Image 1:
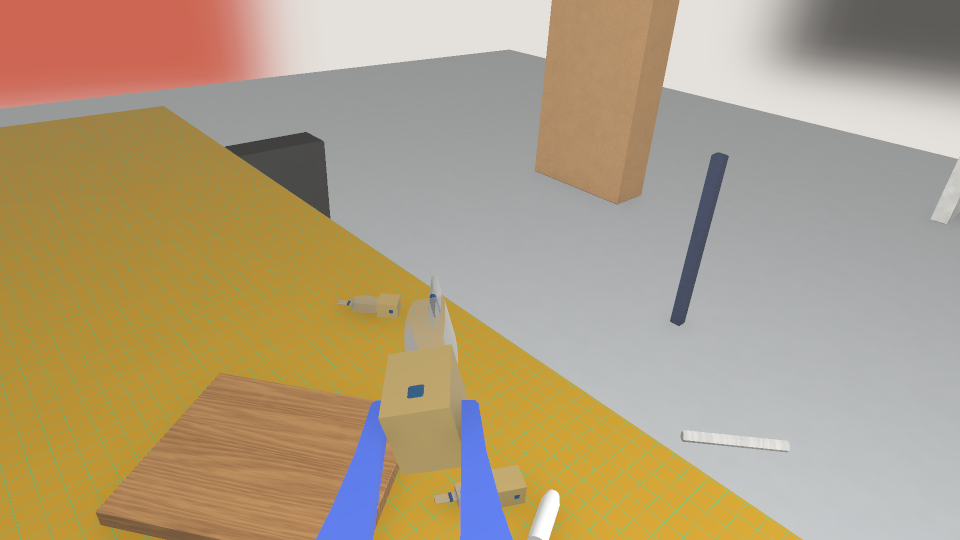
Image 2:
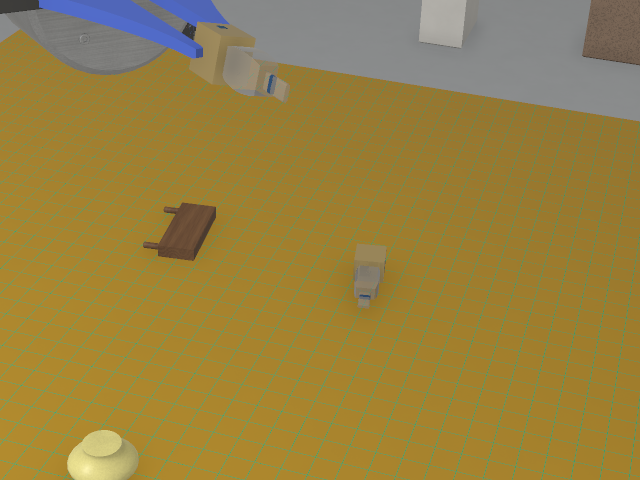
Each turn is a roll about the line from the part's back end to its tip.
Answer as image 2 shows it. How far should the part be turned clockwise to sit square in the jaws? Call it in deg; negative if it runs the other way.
-11.8
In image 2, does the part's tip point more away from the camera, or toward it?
Toward
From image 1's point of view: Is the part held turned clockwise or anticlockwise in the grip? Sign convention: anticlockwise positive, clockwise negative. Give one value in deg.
11.8
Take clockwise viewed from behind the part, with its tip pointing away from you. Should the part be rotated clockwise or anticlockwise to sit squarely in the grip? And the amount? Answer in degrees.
Clockwise, 11.8°
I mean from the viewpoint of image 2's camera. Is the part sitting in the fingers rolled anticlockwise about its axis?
No
